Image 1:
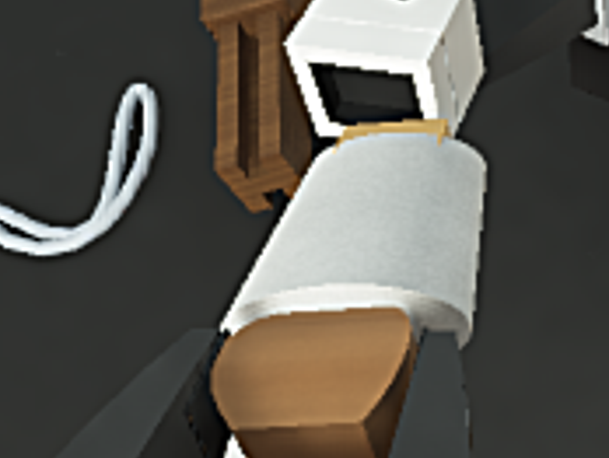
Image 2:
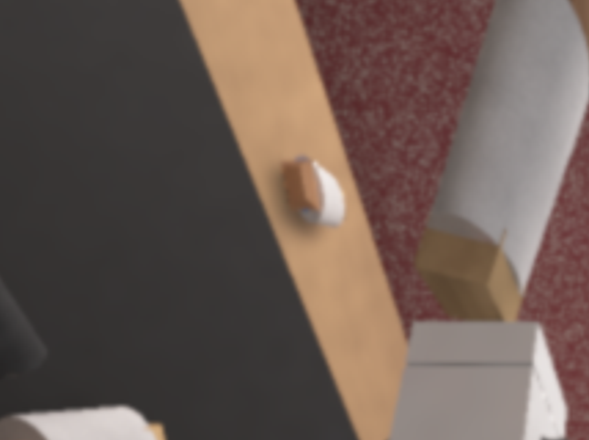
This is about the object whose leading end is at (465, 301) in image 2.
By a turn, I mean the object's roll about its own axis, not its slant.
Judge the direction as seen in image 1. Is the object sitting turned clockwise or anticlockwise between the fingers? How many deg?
5° anticlockwise
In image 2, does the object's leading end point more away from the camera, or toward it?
toward
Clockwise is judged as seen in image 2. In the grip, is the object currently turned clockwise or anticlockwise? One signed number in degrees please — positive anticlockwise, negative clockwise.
-5
